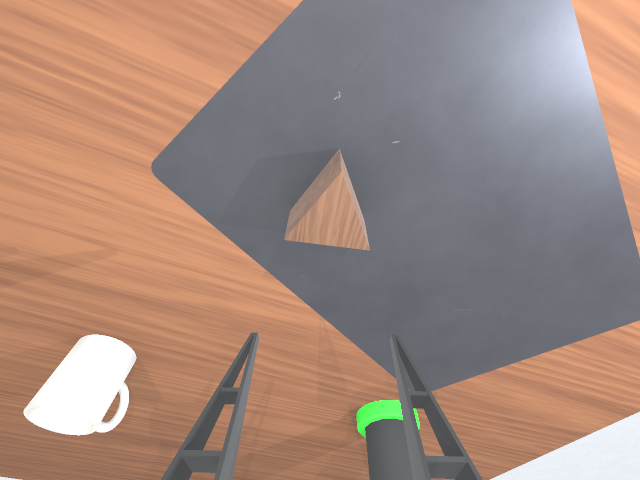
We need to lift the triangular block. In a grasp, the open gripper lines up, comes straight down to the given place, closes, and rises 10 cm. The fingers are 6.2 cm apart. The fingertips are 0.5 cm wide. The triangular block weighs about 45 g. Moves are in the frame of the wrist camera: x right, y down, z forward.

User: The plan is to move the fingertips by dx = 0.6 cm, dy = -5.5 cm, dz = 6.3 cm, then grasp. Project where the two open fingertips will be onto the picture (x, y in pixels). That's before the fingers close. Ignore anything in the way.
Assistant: [286, 225] and [377, 226]

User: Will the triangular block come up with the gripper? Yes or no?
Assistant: No
